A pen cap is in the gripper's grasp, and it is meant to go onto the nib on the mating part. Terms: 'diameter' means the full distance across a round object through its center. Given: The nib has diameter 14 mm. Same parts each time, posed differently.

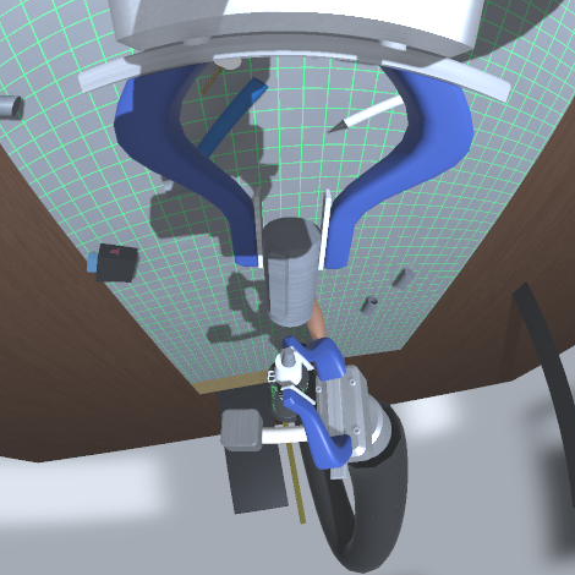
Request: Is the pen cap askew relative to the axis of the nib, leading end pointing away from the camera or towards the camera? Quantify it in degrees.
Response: 0°
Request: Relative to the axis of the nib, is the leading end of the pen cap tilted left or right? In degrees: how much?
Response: 0°

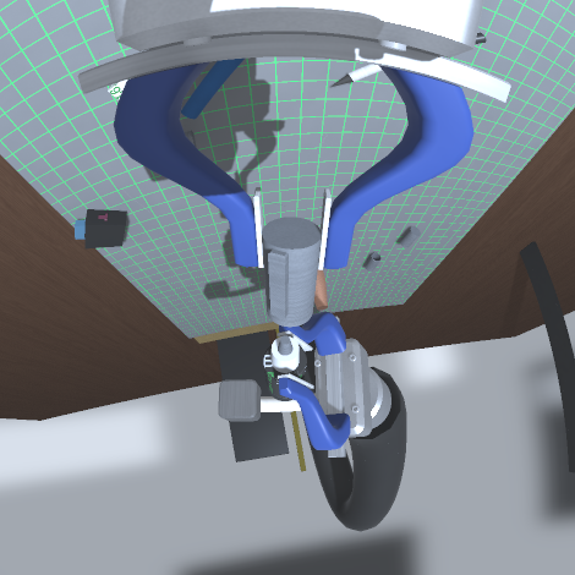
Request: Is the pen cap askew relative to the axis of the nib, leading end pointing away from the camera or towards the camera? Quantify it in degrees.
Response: 10° towards

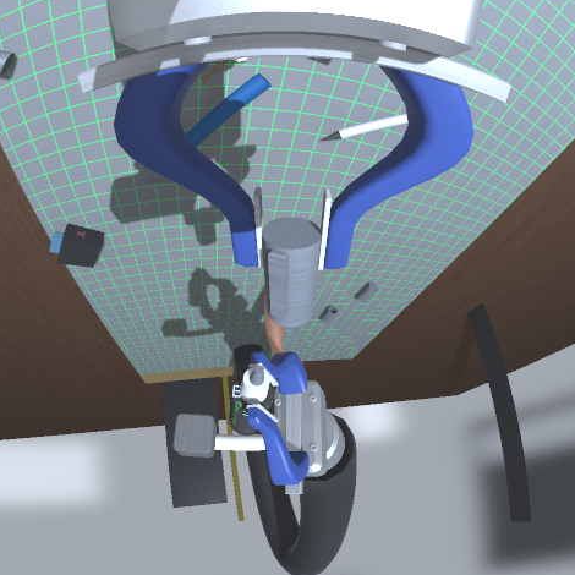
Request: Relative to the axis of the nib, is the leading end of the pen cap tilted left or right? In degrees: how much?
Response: 11° right

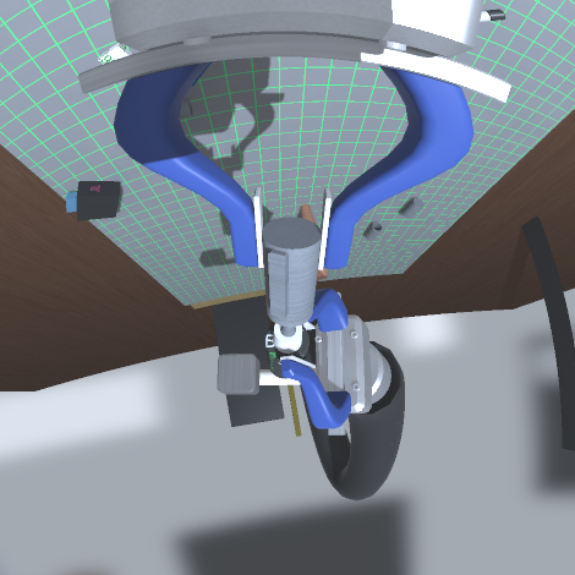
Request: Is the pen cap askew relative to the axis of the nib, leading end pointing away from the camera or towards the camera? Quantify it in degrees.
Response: 16° towards
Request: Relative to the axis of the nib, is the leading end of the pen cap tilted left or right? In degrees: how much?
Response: 2° right

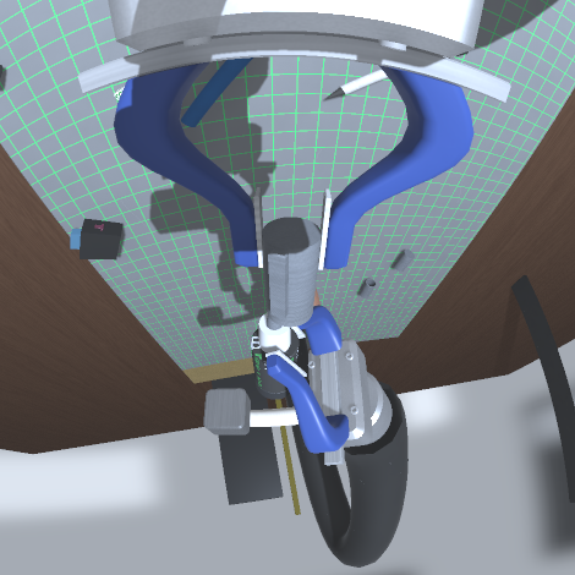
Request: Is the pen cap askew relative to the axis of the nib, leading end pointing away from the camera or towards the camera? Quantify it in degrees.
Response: 2° towards
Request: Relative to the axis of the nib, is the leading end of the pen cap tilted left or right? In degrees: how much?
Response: 1° right

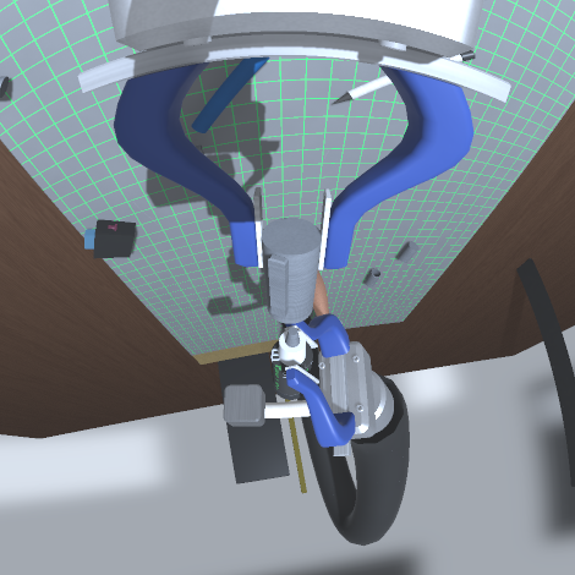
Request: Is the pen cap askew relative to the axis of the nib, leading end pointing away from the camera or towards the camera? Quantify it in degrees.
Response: 0°
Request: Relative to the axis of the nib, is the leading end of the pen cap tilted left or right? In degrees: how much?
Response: 0°

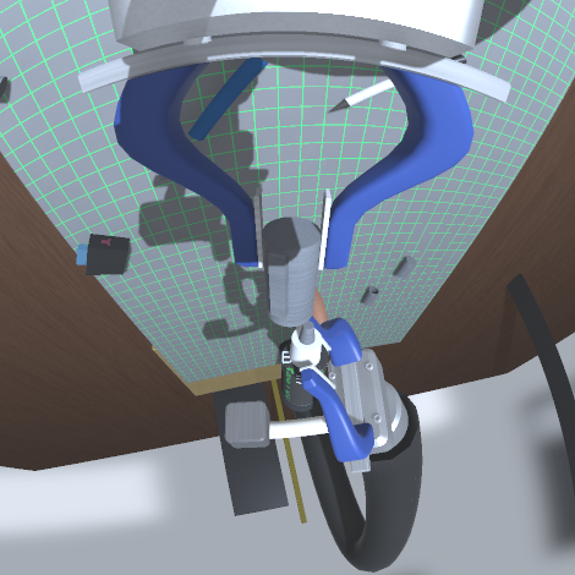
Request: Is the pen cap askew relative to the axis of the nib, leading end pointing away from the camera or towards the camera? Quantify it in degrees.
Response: 0°
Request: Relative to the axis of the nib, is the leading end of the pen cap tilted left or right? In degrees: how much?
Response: 0°

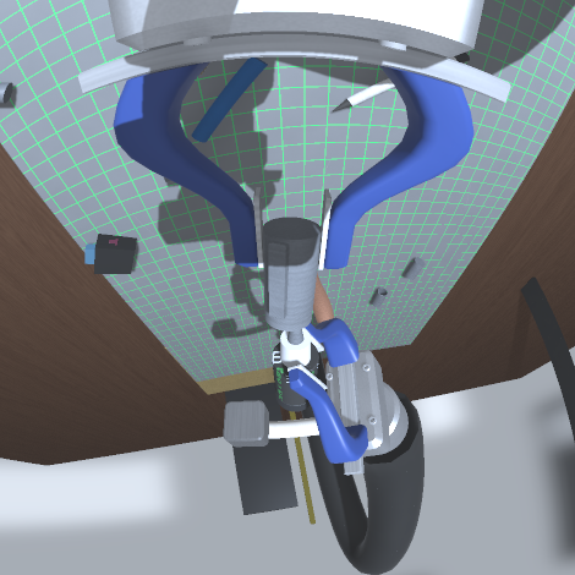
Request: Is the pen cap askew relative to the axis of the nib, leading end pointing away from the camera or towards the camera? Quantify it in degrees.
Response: 10° towards
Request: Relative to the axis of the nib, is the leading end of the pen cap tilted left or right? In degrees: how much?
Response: 3° left
